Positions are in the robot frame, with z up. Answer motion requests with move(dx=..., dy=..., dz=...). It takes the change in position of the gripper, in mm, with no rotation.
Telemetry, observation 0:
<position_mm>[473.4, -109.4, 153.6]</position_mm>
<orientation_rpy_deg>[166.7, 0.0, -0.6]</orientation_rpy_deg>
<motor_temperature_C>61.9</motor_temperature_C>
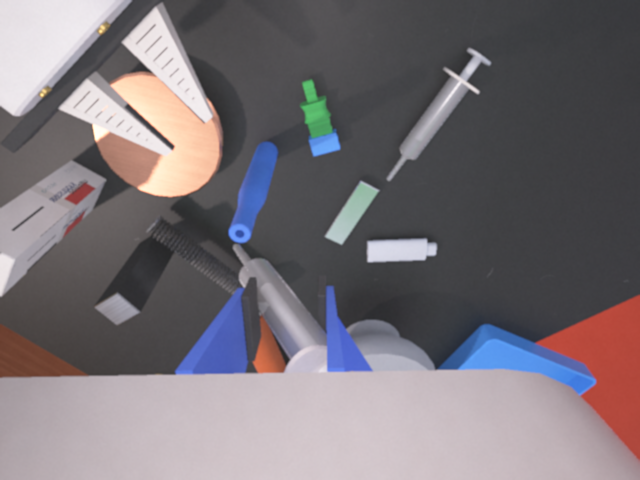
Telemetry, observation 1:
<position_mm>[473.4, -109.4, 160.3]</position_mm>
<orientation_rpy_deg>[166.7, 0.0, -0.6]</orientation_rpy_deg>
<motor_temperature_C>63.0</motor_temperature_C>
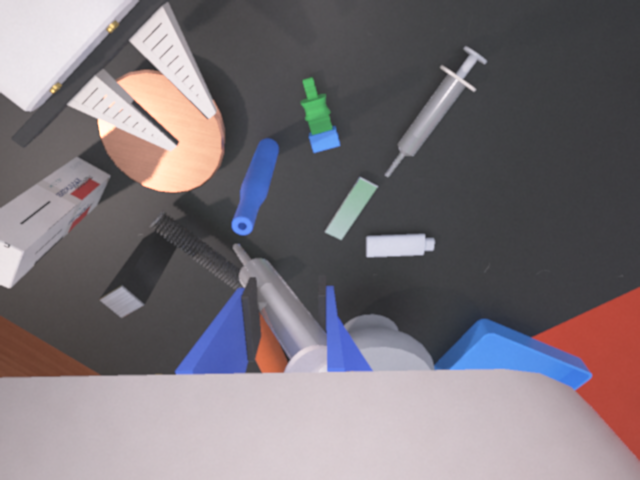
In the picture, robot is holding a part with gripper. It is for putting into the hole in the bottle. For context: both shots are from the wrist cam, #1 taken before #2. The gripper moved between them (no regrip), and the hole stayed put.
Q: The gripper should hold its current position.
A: move(dx=0.0, dy=0.0, dz=0.0)
